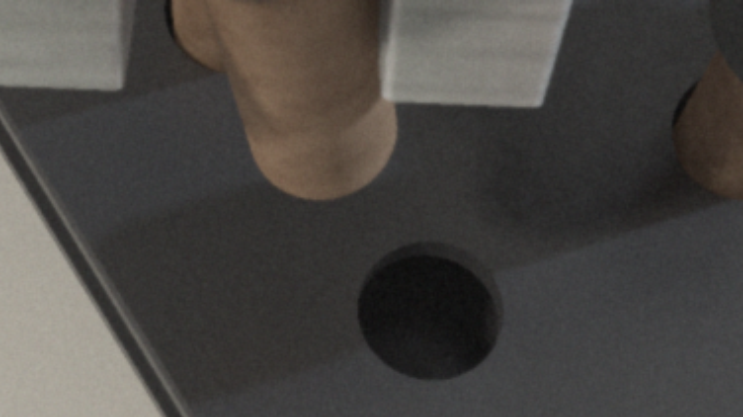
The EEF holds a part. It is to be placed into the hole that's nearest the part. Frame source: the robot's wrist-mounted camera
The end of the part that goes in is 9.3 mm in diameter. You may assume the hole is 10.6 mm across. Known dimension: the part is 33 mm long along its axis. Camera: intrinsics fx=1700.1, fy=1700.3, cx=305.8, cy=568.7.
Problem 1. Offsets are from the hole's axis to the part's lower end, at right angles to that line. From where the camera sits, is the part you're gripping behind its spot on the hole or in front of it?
Behind

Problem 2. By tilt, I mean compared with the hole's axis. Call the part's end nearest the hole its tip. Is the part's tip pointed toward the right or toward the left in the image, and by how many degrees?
Toward the right, 9°

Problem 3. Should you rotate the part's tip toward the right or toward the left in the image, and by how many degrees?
Toward the left, 9°

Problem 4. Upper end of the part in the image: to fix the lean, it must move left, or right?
right

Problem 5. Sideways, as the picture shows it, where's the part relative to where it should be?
Too far left

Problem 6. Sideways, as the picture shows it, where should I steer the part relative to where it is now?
Further right

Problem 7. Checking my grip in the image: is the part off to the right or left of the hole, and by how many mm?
Left, 9.5 mm
